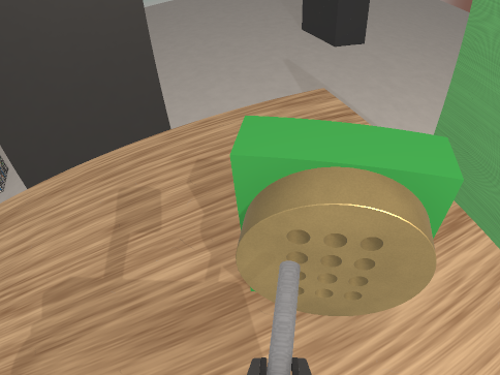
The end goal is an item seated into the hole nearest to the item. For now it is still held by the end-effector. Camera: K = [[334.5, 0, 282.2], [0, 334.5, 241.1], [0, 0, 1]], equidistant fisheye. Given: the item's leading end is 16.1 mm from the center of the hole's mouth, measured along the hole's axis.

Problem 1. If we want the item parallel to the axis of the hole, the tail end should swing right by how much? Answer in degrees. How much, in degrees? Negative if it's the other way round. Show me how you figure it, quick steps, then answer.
Tip at (289, 266)
30 mm back along its center line: (282, 336)
If it were straight, that would be at (280, 335)
The difference has a component of 1.8 px right
At about 2.77 px/mm, that's 1.8 / 2.77 = 0.6 mm
Its tail end leans asin(0.6 / 30) = 1° that way, so its tip points left
So: -1

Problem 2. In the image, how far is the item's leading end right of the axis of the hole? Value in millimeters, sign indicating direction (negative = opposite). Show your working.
Tip at (289, 266), hole at (298, 237)
Gap along the axis ≈ 16.1 mm
Pushed straight in, it lands at (293, 235)
Its miss has a component of 4.7 px left
Scale that way ≈ 2.3 px/mm
Offset = 4.7 / 2.3 = 2.0 mm
So: -2.0

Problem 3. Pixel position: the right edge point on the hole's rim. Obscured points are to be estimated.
(310, 238)

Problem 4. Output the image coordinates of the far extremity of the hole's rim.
(297, 244)

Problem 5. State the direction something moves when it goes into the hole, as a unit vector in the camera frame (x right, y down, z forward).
[0.12, -0.79, 0.60]

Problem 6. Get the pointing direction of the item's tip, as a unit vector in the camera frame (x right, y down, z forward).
[0.10, -0.81, 0.58]
